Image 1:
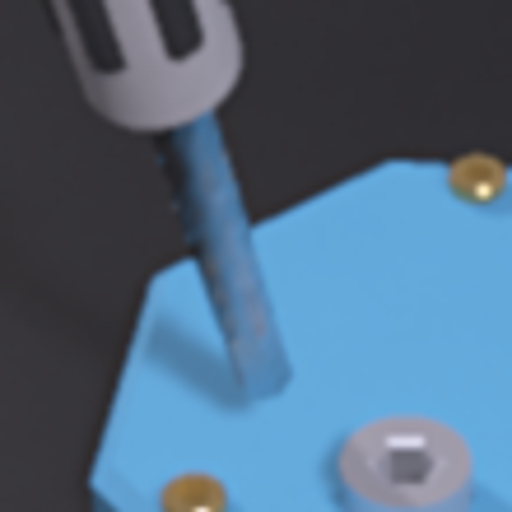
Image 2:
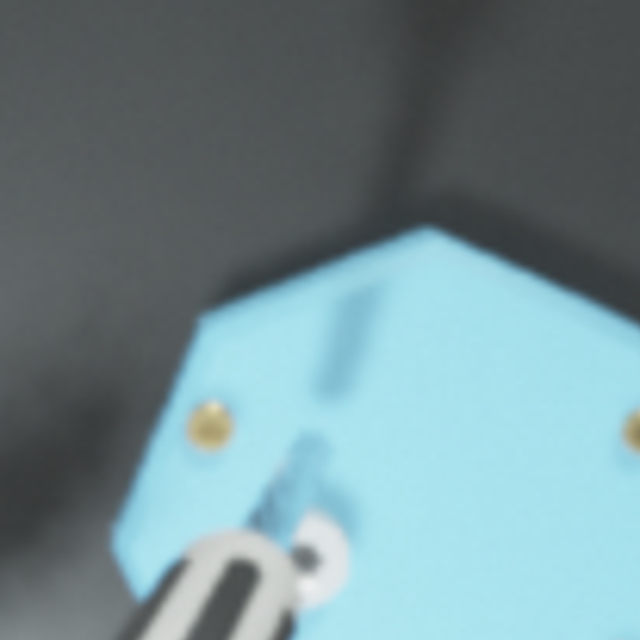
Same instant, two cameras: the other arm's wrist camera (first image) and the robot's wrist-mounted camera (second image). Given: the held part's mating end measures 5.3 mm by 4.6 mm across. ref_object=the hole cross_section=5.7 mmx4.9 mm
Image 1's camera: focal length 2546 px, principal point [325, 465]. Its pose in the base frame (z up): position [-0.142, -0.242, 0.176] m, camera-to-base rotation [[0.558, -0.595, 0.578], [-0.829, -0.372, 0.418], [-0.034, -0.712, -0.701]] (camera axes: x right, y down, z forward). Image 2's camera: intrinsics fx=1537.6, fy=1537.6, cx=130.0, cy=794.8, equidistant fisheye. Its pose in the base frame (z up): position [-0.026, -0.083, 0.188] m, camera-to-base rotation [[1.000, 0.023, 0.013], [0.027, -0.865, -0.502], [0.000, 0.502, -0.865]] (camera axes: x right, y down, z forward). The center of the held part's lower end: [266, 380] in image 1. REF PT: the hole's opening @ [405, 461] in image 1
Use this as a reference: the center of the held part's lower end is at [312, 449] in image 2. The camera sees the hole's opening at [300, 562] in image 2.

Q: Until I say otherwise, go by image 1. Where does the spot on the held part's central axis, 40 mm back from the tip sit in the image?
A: [174, 103]

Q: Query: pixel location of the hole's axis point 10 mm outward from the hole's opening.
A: [404, 380]

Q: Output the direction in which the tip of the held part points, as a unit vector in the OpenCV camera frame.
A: [0.16, 0.52, 0.84]

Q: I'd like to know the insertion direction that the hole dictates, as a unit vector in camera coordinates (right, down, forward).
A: [0.03, 0.71, 0.70]

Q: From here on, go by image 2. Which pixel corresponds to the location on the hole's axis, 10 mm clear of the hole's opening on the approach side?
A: [309, 594]

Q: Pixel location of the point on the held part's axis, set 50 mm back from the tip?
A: [222, 616]

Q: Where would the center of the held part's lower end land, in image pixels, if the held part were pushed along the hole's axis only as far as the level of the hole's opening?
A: [309, 442]

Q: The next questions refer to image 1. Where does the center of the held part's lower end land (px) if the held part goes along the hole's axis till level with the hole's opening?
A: [267, 400]

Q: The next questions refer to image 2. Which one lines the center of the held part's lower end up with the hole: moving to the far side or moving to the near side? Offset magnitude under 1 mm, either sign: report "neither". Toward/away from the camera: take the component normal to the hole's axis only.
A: far side

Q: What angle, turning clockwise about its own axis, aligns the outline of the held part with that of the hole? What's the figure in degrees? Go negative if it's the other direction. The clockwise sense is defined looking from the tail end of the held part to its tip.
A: -1

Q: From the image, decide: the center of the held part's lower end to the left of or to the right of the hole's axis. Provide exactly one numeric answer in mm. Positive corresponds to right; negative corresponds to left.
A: 5

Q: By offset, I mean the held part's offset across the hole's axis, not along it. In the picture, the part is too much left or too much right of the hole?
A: Too much right

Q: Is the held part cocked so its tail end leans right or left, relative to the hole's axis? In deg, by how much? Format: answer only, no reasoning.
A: left, 15 degrees

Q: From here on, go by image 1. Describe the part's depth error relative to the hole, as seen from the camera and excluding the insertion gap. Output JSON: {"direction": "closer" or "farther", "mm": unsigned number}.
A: {"direction": "farther", "mm": 9}

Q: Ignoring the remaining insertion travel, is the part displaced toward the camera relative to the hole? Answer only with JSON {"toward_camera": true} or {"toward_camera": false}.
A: {"toward_camera": false}

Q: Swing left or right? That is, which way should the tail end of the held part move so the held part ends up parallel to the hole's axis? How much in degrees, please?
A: right, 8 degrees

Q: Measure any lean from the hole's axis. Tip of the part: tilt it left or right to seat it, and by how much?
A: Left by 8°
